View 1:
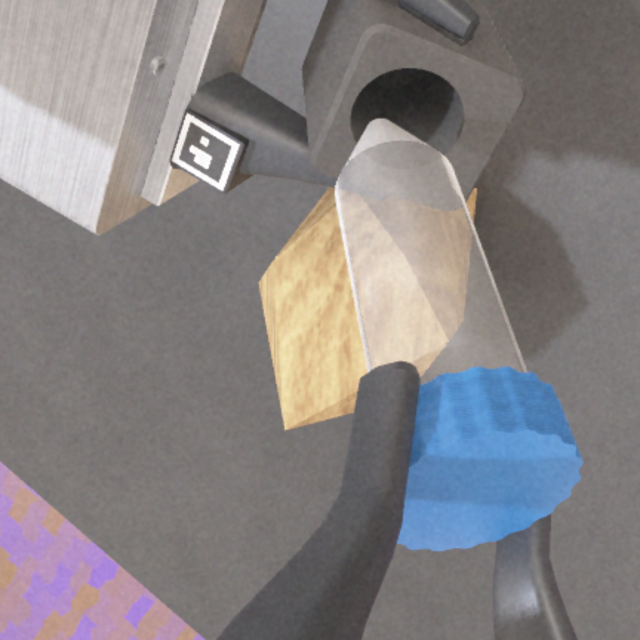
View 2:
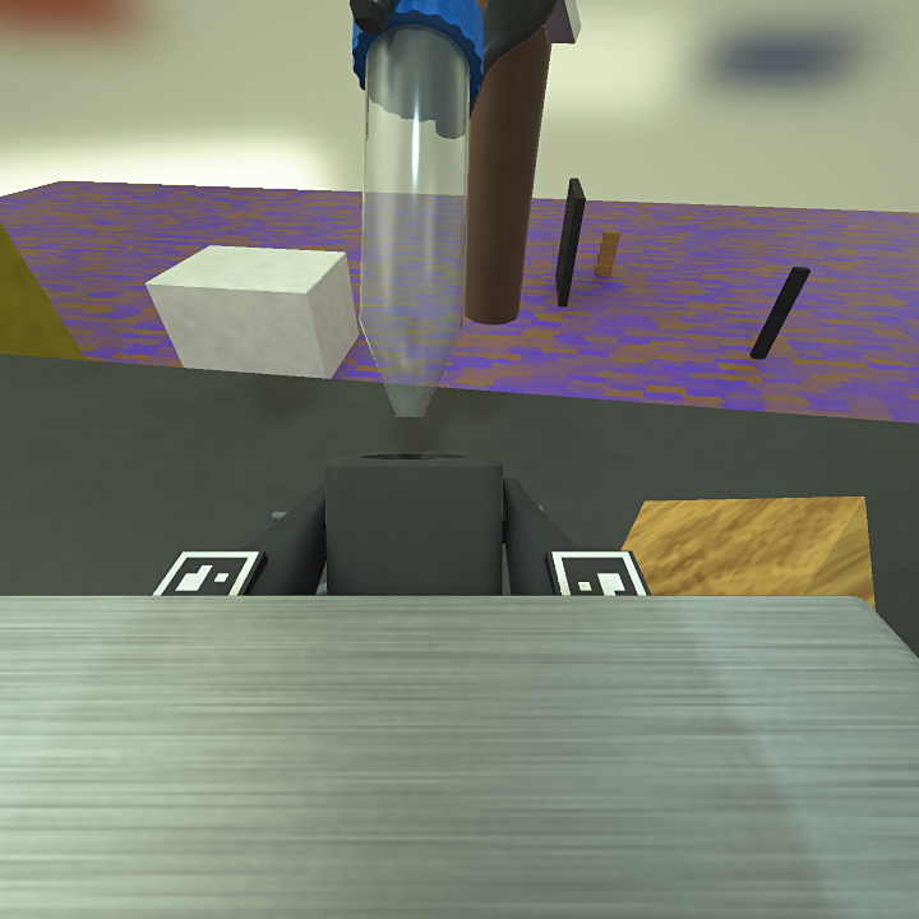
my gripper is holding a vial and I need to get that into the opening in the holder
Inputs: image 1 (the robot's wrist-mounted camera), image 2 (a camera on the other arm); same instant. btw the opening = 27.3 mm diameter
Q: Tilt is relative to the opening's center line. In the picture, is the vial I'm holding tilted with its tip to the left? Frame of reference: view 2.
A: Yes
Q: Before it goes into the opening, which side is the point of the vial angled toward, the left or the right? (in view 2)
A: It's angled toward the left.
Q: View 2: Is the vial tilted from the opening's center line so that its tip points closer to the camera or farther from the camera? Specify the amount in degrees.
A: closer, 3°
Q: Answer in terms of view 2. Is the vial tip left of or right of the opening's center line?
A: left
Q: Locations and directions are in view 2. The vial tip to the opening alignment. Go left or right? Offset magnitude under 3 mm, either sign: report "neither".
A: neither
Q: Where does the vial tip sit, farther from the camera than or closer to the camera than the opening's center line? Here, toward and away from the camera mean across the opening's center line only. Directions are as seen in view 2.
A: closer
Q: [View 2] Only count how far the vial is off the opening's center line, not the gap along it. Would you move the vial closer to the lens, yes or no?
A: No
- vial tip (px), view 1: (380, 130)
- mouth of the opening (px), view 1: (408, 120)
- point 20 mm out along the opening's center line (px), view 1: (421, 167)
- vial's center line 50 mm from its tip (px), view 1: (422, 283)
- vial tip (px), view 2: (409, 417)
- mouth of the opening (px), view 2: (414, 456)
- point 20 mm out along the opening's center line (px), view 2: (413, 379)
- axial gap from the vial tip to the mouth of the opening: 9.9 mm
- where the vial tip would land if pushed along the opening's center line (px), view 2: (409, 458)
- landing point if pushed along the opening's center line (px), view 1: (375, 108)
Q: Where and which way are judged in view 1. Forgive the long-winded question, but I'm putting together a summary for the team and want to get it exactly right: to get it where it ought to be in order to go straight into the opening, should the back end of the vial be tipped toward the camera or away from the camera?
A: Toward
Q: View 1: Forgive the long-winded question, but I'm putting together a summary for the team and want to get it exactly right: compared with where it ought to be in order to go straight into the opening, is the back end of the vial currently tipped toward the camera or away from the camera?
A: Away
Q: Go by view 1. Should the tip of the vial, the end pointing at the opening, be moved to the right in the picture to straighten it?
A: Yes
